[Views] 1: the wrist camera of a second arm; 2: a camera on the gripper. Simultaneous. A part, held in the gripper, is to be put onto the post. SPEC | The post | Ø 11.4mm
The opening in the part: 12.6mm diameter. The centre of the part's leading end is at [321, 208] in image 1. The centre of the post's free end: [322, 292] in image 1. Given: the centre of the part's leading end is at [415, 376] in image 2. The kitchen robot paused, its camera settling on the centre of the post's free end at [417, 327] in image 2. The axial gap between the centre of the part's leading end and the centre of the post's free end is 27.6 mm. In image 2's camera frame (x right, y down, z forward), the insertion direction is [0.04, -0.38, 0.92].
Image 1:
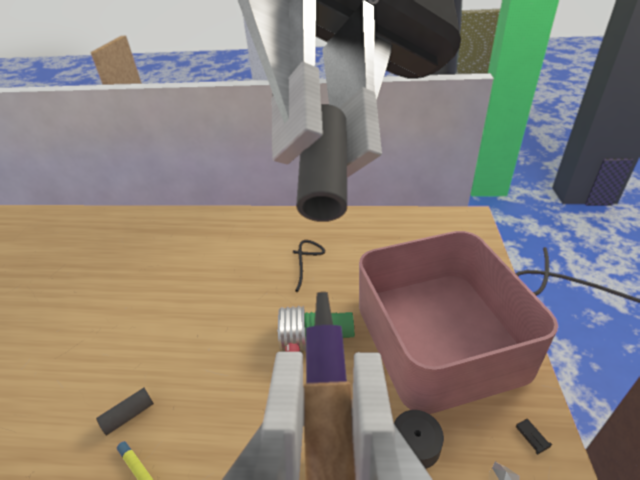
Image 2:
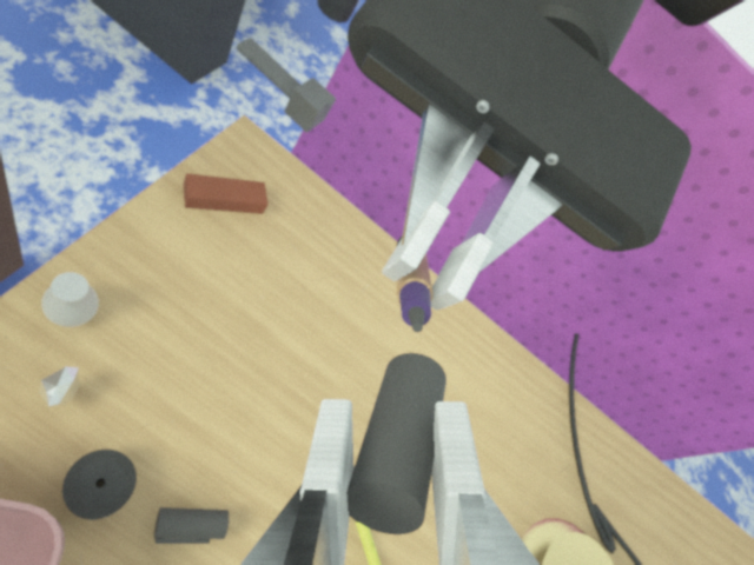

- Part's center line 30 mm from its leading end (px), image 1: [323, 140]
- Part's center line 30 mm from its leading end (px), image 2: [393, 469]
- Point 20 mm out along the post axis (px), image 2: [420, 360]
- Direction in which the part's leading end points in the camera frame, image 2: [0.23, -0.51, 0.83]
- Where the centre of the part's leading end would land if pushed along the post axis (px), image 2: [412, 328]
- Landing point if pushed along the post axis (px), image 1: [326, 293]
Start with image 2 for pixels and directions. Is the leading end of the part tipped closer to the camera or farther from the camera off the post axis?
Closer
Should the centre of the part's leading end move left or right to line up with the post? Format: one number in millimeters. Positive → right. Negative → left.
2
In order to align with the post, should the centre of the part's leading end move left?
No
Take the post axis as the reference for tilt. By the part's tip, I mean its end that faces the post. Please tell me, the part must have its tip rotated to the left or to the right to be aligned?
To the left.
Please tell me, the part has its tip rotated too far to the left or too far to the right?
Too far to the right.
